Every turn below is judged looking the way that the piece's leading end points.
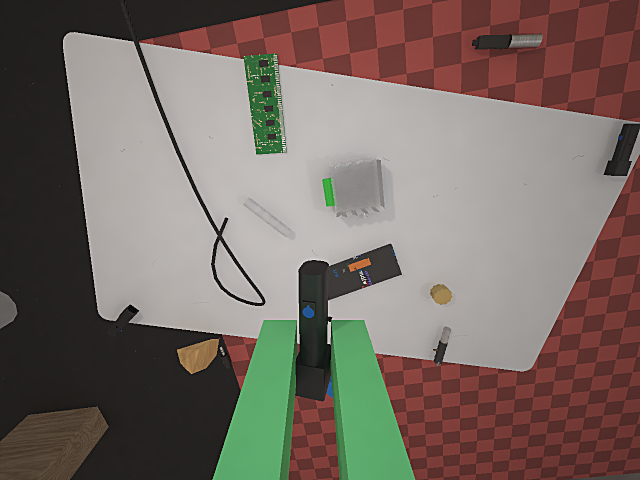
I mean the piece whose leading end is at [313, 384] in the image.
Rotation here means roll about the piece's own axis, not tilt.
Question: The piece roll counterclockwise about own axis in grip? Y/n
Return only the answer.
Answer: no
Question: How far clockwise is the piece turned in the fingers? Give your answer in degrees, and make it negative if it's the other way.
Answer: 14
